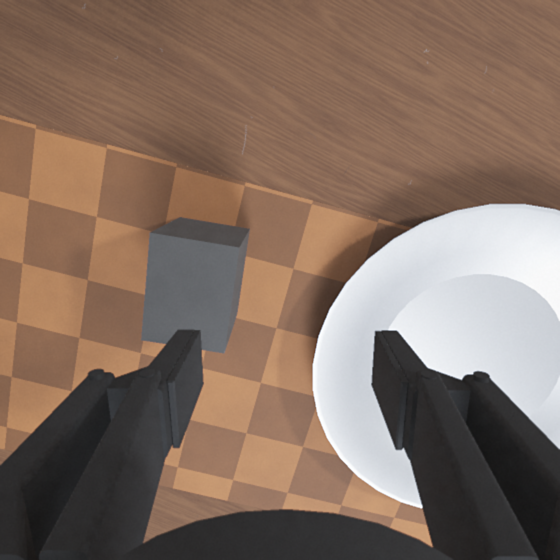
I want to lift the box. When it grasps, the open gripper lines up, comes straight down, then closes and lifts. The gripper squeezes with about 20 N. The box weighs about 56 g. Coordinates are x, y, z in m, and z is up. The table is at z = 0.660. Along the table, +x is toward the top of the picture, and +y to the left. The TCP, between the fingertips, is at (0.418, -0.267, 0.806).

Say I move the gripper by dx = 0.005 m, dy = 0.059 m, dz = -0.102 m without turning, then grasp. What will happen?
It's held firmly, and lifts cleanly.
